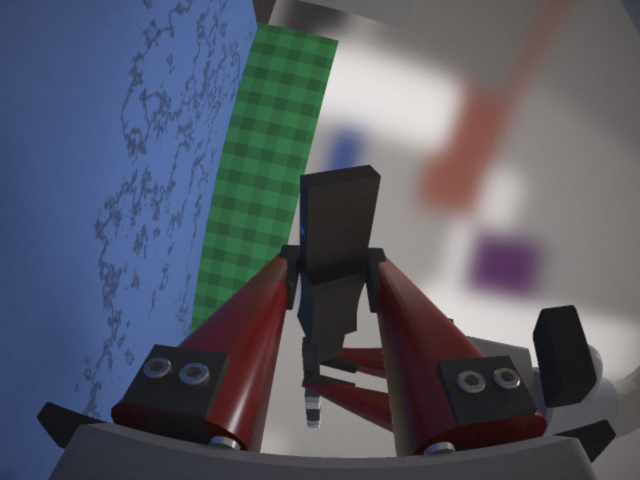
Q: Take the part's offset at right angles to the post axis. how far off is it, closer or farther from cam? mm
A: closer, 10 mm
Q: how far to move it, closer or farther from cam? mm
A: farther, 10 mm
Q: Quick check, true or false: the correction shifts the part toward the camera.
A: False
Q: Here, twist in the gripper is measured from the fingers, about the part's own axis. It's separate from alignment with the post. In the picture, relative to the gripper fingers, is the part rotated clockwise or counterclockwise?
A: It's rotated counterclockwise.
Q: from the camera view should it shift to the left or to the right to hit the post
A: to the left
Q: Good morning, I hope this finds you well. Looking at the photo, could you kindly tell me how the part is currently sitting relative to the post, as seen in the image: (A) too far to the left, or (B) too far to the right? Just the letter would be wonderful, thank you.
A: B
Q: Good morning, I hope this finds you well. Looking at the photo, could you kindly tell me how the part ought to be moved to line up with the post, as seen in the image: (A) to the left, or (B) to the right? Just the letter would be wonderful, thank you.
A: A
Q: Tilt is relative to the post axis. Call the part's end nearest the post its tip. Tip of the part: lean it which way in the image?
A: Right
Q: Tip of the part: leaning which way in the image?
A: Left
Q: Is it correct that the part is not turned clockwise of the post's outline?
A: Yes
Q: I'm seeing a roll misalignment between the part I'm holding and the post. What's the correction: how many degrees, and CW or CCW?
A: 24° CW
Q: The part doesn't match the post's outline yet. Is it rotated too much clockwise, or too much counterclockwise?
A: It's rotated too much counterclockwise.
